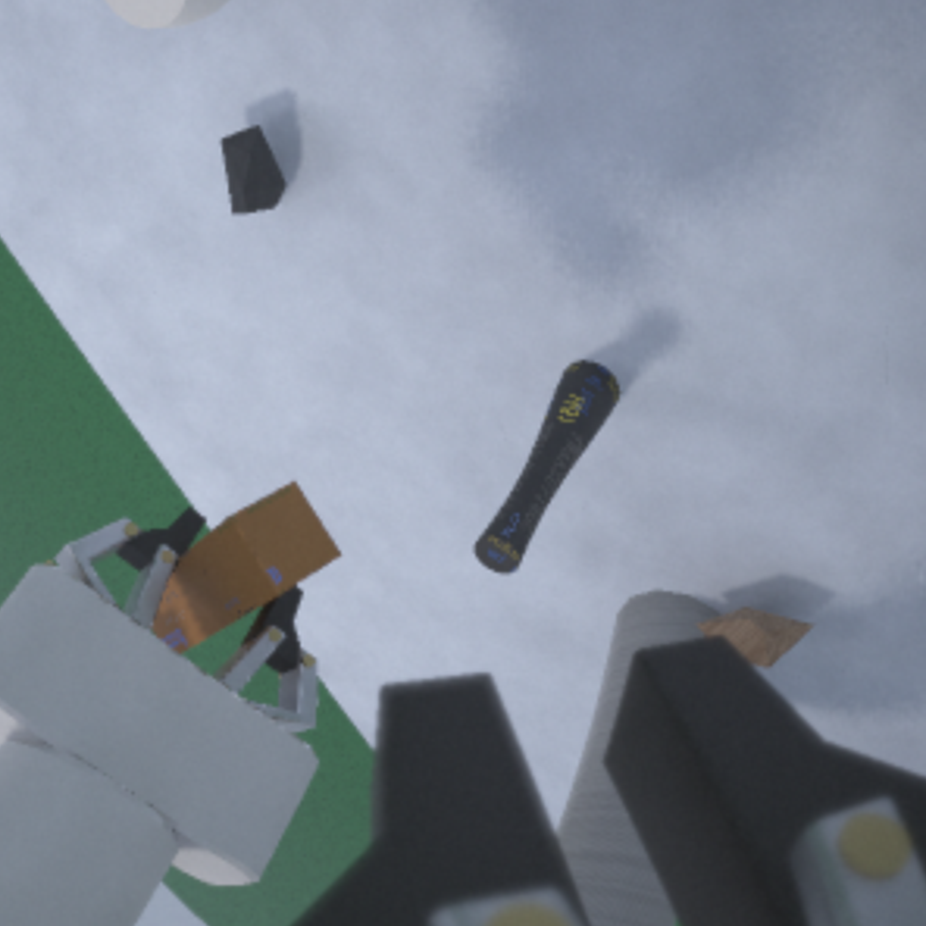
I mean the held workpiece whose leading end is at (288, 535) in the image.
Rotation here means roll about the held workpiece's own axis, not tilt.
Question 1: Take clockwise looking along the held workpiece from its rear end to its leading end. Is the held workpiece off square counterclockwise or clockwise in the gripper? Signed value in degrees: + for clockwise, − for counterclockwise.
-25
